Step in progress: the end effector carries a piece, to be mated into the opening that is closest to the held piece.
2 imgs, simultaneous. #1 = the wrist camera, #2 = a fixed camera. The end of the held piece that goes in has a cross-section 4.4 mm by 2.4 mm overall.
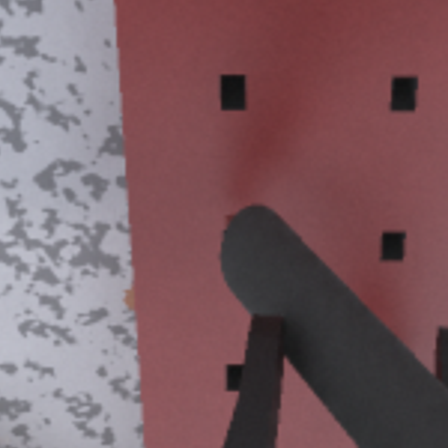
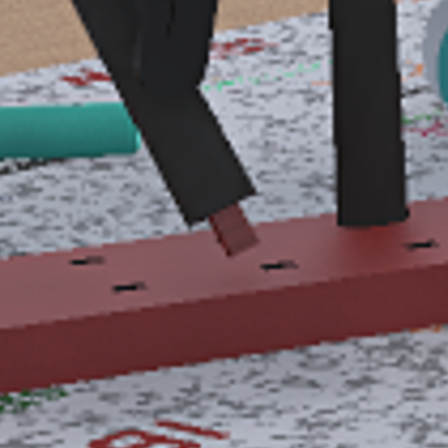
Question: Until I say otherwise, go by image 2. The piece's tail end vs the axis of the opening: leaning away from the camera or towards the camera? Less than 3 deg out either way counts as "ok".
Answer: away
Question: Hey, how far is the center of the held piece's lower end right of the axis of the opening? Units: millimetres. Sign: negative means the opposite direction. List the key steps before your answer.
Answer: Tip at (244, 251), opening at (278, 265)
Gap along the axis ≈ 2.7 mm
Pushed straight in, it lands at (245, 270)
Its miss has a component of 32.6 px left
Scale that way ≈ 7.3 px/mm
Offset = 32.6 / 7.3 = 4.5 mm
Answer: -4.5
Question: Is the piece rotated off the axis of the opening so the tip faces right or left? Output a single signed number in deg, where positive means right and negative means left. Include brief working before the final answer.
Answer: Tip at (244, 251)
30 mm back along its center line: (142, 60)
If it were straight, that would be at (232, 38)
The difference has a component of 91.9 px left
At about 7.4 px/mm, that's 91.9 / 7.4 = 12.4 mm
Its tail end leans asin(12.4 / 30) = 24° that way, so its tip points right
Answer: 24
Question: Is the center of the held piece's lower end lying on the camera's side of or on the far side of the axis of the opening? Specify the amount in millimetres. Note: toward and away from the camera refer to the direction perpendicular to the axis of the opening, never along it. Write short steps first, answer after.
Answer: Image 2: tip at (244, 251), opening at (278, 265)
Image 1: tip at (235, 231), opening at (235, 246)
Let g be the gap along the axis, d the offset away from image 2's camera, and s the offset to the right in image 2
s ≈ -4.5 mm
In image 2 it looks 2.4 mm out along the axis: 0.97 g + 0.23 d = 2.4
In image 1 it looks -0.1 mm across the axis (right is positive): 0.96 d - 0.28 s = -0.1
Solving: g = 2.8 mm, d = -1.4 mm
Answer: camera's side, 1.4 mm
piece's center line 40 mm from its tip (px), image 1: (398, 414)
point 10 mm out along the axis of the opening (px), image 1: (230, 310)
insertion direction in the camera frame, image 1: [-0.03, -0.46, 0.89]
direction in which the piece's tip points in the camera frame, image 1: [-0.40, -0.14, 0.91]
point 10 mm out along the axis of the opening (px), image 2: (274, 196)
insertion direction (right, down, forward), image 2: [0.02, 0.98, 0.19]
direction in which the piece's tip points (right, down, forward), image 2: [0.47, 0.88, 0.02]
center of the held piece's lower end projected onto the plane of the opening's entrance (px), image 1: (236, 214)
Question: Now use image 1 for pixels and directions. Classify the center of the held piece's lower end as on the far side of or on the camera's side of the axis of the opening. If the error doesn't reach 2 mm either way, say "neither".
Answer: camera's side
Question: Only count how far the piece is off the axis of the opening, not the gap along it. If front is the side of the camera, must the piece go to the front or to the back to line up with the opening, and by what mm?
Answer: To the back, 4.7 mm.
